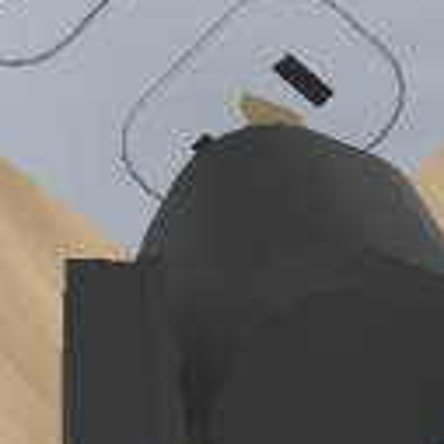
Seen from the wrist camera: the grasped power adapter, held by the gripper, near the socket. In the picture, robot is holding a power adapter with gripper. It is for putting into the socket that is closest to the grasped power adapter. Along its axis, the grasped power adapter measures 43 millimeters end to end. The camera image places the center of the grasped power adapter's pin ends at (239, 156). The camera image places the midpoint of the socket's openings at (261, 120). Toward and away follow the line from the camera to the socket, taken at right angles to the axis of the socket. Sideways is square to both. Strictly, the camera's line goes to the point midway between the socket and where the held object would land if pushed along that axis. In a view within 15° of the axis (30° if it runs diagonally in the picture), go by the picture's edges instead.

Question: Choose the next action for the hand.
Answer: Swing the power adapter's tail end 3° left, pivoting on its tip. Roll it 17° clockwise, as seen from its tail end. Move the power adapter 3.5 mm right. Then push it straight in.

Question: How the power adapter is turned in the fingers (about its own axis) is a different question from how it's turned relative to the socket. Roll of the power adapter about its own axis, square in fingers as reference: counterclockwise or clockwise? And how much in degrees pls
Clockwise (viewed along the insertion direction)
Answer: Clockwise, 23°
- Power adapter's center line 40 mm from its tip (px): (334, 377)
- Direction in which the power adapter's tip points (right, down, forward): [-0.07, -0.47, 0.88]
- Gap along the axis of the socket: 6.0 mm
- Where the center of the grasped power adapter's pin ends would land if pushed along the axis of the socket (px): (231, 130)
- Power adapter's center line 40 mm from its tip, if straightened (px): (308, 383)
